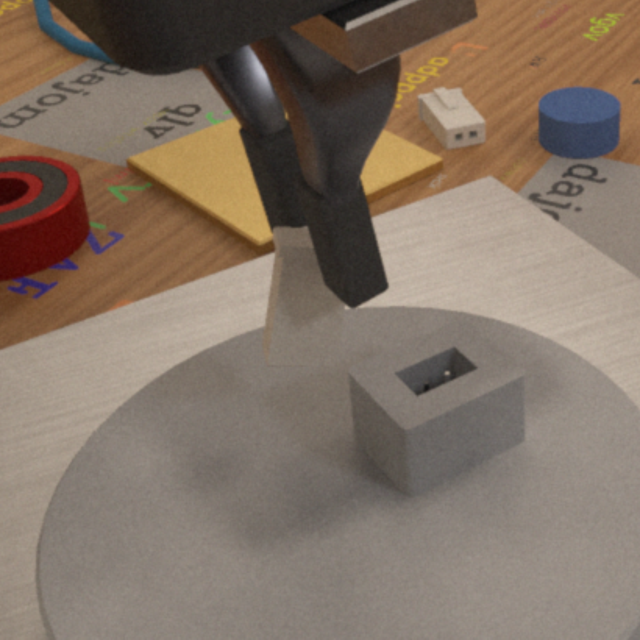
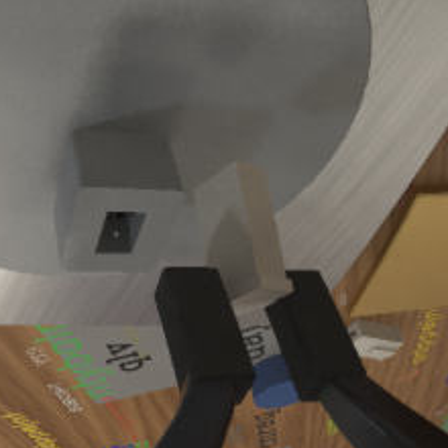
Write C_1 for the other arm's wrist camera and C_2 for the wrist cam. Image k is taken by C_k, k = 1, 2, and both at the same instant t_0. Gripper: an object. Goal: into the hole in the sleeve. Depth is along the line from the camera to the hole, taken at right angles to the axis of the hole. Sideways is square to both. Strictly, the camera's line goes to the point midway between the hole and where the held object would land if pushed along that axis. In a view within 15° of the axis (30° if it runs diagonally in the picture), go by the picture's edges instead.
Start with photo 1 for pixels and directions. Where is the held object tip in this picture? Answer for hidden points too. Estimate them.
(298, 356)

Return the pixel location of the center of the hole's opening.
(436, 370)

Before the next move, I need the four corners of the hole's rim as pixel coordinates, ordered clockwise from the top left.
(394, 373), (454, 346), (478, 368), (417, 396)

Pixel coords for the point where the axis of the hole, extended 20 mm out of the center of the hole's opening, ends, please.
(431, 272)

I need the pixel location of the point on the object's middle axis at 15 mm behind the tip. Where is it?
(310, 277)

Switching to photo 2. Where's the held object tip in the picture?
(228, 177)

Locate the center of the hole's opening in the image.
(120, 233)

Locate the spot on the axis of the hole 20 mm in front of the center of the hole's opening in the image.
(136, 325)

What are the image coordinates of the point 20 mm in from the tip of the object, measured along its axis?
(247, 288)

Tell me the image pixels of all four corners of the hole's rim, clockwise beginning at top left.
(107, 211), (147, 212), (131, 253), (94, 253)

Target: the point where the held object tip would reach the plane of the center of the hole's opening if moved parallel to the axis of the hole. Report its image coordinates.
(225, 170)

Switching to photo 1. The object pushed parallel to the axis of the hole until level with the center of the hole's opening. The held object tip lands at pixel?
(299, 364)

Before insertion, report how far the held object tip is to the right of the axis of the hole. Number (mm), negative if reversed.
-22.8

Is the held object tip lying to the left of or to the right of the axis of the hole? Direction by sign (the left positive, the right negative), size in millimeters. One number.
22.8

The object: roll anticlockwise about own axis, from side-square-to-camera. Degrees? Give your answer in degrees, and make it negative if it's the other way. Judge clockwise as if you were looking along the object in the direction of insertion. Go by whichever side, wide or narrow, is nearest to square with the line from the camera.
14

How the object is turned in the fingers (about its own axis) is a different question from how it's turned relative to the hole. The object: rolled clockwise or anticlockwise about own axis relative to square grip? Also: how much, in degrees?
clockwise, 18°

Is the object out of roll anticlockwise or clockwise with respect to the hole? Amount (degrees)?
clockwise, 18°

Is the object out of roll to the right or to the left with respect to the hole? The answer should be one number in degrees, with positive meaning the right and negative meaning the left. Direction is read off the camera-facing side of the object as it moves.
-18

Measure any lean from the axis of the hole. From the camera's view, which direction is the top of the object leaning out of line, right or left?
Right

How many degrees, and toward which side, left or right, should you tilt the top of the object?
13 degrees, left

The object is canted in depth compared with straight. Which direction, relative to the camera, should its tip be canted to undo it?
Away from the camera

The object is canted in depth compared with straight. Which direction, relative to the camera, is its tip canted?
Toward the camera

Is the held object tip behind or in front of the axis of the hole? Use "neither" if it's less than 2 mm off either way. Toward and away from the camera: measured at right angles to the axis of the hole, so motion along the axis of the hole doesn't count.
behind

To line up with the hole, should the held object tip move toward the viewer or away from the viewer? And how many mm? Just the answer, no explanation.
toward, 5.6 mm

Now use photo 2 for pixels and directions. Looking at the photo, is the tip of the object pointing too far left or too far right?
It's pointing too far right.

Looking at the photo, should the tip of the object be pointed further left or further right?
It should be pointed further left.

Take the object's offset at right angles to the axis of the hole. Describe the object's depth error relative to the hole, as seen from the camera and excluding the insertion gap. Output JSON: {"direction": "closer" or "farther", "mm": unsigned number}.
{"direction": "closer", "mm": 9.4}

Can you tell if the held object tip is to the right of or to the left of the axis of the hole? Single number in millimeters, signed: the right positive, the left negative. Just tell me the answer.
21.5
